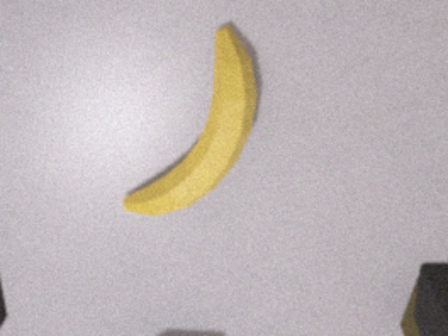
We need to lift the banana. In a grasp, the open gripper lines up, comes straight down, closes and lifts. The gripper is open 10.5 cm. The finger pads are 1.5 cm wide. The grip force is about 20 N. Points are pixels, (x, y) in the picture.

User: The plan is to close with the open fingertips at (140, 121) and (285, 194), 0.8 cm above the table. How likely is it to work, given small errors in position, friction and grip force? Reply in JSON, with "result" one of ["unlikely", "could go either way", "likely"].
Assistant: {"result": "likely"}
